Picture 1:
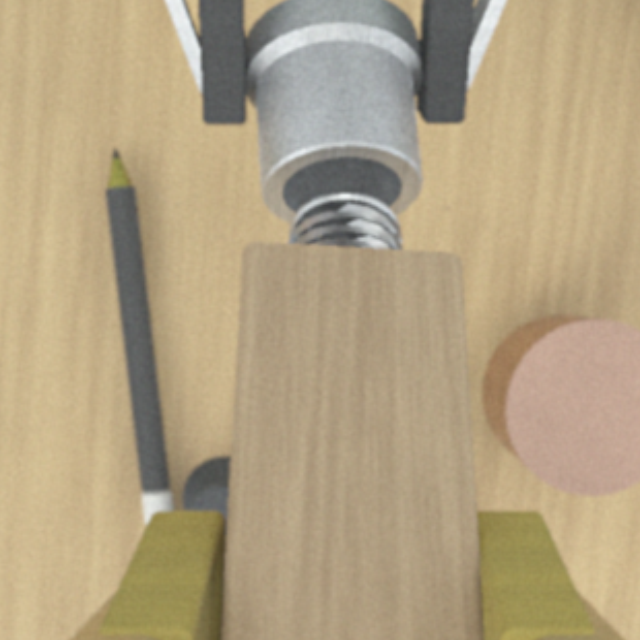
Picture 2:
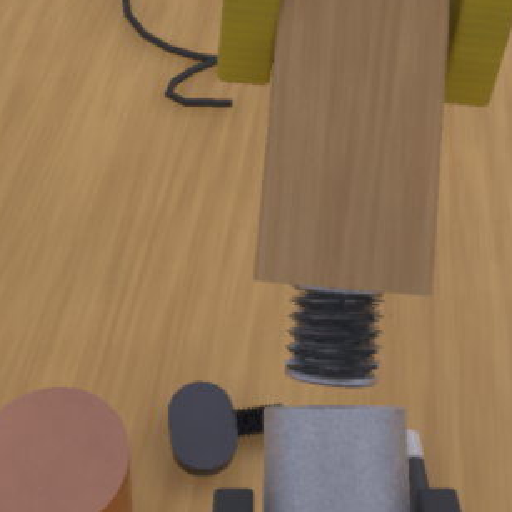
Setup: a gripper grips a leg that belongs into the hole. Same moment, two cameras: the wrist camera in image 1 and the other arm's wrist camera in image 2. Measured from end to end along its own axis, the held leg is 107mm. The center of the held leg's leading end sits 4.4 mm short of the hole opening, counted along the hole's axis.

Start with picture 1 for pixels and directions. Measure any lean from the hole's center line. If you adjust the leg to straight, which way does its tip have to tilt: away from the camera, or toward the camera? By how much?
Toward the camera, 12 degrees
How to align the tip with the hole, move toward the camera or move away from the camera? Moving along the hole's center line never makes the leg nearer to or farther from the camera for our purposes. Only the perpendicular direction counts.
Toward
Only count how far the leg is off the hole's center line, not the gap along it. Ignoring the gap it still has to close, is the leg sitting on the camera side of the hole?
No
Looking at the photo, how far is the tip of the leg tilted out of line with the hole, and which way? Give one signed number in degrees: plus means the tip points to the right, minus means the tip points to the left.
3°
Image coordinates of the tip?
[345, 228]
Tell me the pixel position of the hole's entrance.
[342, 191]
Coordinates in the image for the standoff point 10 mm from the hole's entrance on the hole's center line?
[347, 255]
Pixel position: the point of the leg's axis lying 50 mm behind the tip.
[344, 549]
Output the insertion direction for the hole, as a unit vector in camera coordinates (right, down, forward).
[-0.07, -0.94, 0.33]
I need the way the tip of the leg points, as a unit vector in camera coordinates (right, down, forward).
[0.00, -0.86, 0.52]
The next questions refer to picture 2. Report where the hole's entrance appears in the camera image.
[334, 407]
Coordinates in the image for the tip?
[330, 379]
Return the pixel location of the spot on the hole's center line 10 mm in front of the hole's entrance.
[333, 342]
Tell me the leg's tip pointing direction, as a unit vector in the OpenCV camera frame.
[-0.09, 0.99, -0.12]
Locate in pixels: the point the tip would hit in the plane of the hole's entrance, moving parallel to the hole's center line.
[331, 407]
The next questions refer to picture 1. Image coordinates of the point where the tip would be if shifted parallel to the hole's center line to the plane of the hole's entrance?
[343, 201]
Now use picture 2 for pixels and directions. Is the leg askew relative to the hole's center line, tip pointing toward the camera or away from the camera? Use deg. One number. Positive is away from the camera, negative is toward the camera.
11
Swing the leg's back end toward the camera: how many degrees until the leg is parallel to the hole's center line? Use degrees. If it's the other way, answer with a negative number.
-11
